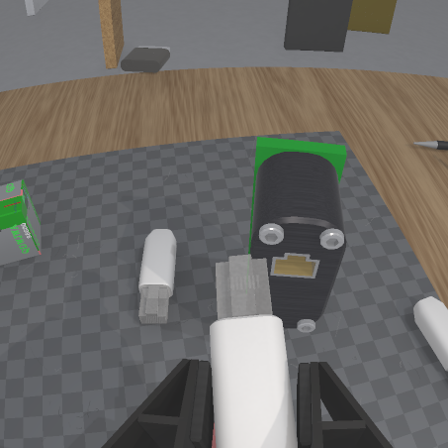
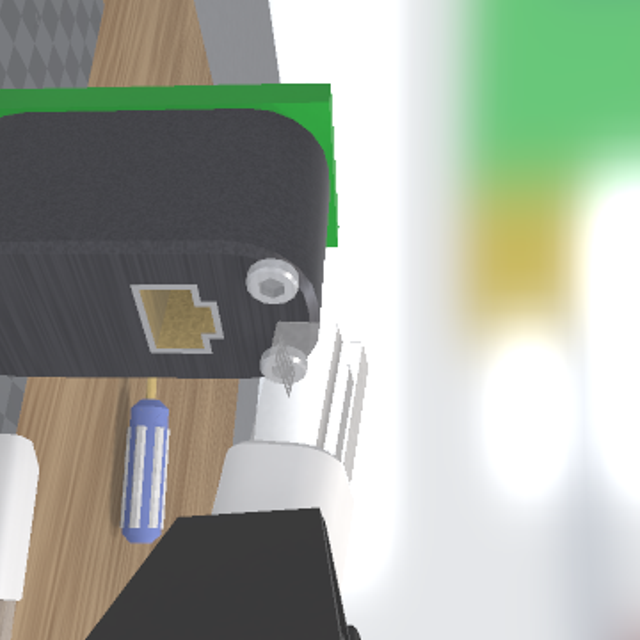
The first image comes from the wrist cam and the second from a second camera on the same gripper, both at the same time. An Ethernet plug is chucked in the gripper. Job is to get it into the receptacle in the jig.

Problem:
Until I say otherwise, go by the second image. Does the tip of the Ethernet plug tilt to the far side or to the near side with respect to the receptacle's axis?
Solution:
near side

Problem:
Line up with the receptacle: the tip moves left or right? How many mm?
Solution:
18.2 mm left

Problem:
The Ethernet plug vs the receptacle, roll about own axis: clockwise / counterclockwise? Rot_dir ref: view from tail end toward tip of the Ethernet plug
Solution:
counterclockwise

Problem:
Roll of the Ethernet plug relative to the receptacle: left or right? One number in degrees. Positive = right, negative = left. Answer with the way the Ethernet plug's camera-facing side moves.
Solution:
-6

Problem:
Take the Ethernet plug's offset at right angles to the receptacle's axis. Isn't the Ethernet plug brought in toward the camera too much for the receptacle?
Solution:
Yes

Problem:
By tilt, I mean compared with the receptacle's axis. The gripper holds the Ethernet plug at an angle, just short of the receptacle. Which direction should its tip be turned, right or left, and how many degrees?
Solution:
Left, 4 degrees

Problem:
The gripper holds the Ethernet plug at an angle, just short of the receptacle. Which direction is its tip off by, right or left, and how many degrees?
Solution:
Right, 4 degrees

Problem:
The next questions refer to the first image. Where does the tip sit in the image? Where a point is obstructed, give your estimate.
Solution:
(241, 267)

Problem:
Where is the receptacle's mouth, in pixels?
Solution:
(294, 267)

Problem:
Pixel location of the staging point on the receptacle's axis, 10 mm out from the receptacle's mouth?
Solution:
(294, 294)

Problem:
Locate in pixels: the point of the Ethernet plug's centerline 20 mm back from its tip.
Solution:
(248, 348)

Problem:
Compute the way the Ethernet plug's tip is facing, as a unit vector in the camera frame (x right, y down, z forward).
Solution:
[-0.10, -0.83, 0.55]

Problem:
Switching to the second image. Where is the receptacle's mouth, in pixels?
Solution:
(172, 320)

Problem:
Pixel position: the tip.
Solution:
(317, 351)

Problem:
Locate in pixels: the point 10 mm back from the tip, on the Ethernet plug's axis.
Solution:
(301, 431)

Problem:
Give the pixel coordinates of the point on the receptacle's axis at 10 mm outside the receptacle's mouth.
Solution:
(160, 375)

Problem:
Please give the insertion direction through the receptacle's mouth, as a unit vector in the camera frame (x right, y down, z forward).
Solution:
[0.06, -0.73, 0.68]

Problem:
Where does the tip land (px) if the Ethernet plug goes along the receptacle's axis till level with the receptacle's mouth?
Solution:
(326, 236)

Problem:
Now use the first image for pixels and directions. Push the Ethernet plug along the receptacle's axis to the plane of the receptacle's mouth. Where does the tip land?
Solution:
(247, 210)

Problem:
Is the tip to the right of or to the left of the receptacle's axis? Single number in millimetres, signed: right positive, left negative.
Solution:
-14.0
